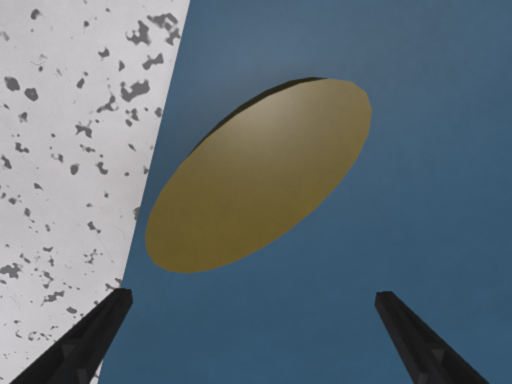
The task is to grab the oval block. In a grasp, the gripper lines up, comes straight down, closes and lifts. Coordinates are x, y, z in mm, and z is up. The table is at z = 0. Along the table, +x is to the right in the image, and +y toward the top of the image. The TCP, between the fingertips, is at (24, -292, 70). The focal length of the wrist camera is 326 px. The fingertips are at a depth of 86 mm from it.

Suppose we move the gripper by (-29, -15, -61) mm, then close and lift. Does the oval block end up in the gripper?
No

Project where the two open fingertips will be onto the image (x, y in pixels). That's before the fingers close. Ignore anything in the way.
(121, 236) and (261, 237)
